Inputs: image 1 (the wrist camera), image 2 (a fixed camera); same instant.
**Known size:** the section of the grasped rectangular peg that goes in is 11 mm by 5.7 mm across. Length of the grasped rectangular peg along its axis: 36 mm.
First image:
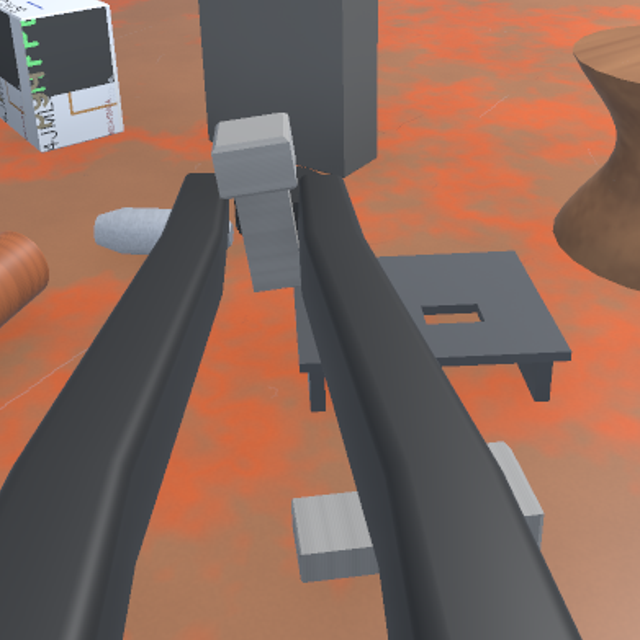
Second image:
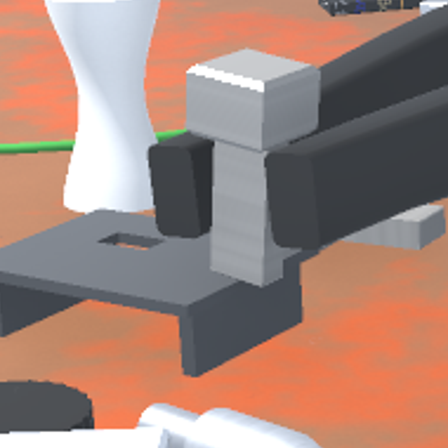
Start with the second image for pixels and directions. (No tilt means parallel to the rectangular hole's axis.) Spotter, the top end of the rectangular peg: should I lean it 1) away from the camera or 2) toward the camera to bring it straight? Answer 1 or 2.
1
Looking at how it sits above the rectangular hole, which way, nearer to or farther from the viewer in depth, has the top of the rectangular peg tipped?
Toward the viewer
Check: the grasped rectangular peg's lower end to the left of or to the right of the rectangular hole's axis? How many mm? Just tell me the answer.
19.6 mm right
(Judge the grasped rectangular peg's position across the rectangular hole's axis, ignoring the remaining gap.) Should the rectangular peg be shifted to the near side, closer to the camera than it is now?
No
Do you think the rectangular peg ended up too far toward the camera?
Yes
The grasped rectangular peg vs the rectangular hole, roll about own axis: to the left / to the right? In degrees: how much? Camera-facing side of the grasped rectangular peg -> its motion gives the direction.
1° left
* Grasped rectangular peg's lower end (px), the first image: [279, 282]
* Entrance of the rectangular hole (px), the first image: [452, 313]
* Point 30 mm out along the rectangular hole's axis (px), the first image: [458, 181]
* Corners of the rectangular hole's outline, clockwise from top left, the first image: [420, 306], [477, 303], [484, 321], [426, 324]
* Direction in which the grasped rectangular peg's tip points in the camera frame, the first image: [0.16, 0.91, 0.37]
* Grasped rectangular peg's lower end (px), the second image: [246, 275]
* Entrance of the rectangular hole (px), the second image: [131, 240]
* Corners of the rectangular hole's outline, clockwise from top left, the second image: [95, 241], [118, 232], [167, 240], [145, 249]
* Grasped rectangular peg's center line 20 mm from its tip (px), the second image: [250, 162]
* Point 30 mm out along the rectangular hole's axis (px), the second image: [117, 78]
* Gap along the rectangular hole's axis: 2.0 mm
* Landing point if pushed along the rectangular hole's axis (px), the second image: [246, 286]
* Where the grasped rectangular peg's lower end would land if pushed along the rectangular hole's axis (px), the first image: [279, 290]
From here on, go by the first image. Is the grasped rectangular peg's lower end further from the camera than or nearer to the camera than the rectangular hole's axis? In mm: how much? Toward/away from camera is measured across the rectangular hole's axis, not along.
7.8 mm further
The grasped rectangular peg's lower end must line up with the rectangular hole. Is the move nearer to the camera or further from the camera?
Nearer
